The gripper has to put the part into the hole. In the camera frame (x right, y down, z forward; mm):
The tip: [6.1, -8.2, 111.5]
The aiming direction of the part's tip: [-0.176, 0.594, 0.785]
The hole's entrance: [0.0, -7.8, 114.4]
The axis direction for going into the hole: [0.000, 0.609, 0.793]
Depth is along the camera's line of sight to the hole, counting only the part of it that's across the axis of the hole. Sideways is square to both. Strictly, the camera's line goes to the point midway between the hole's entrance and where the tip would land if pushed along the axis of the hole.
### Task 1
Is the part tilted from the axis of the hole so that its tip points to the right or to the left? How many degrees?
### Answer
10 degrees left

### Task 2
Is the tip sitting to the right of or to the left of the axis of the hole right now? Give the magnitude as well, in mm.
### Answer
6.2 mm right

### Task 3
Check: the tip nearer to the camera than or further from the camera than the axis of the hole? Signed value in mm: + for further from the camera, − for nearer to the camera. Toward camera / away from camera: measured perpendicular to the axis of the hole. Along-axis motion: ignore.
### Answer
-1.2
